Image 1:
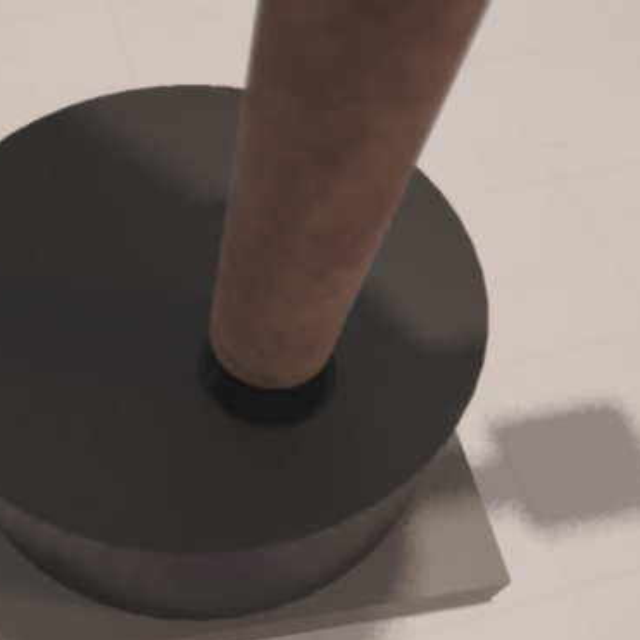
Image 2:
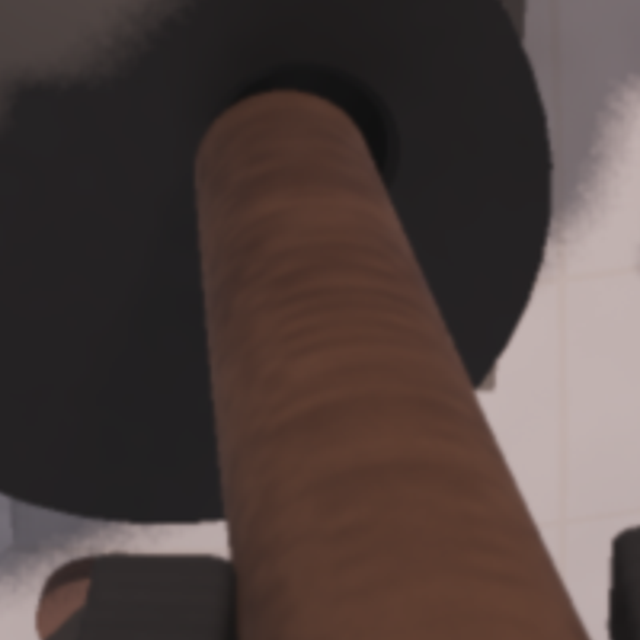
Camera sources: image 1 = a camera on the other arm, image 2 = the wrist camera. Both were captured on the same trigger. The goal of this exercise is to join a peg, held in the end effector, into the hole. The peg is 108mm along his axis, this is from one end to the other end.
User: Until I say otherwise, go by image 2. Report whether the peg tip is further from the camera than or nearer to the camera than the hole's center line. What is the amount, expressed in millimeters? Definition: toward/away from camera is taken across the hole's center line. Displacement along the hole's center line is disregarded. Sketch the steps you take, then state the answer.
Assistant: Image 2: tip at x=282, y=171, hole at x=302, y=151
Image 1: tip at x=271, y=333, hole at x=267, y=368
Let g be the gap along the axis, d the offset away from image 2's camera, and s the offset to the right in image 2
s ≈ -2.4 mm
In image 2 it looks 2.4 mm out along the axis: 0.42 g + 0.91 d + 0.02 s = 2.4
In image 1 it looks 6.0 mm out along the axis: 0.55 g - 0.26 d - 0.8 s = 6.0
Solving: g = 7.1 mm, d = -0.6 mm
Answer: 0.6 mm nearer

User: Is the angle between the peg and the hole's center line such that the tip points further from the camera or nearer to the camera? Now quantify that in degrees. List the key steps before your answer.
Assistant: If it were straight, the peg would be seen about 25° from end-on
It's seen about 23° from end-on
Its rear end leans 25 - 23 = 2° nearer to the camera, so its tip points further from the camera
Answer: 2° further

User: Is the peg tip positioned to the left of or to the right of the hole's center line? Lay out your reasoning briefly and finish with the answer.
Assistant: Tip at x=282, y=171, hole at x=302, y=151
Gap along the axis ≈ 7.3 mm
Pushed straight in, it lands at x=283, y=146
Its miss has a component of 19.4 px to the left
Scale that way ≈ 8.06 px/mm
Offset = 19.4 / 8.06 = 2.4 mm
Answer: Left

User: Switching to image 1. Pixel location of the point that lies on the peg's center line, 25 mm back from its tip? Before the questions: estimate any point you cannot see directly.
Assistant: x=298, y=241

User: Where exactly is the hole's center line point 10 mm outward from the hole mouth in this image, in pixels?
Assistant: x=272, y=335

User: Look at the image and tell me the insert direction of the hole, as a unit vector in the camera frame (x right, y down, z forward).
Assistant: [-0.04, 0.49, 0.87]

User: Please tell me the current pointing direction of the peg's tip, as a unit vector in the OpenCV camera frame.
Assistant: [-0.11, 0.40, 0.91]

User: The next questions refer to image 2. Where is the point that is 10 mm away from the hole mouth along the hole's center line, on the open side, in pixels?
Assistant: x=302, y=185

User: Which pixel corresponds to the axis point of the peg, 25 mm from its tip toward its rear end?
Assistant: x=304, y=262

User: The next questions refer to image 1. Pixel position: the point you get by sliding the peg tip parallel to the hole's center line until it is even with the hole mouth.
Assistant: x=268, y=357
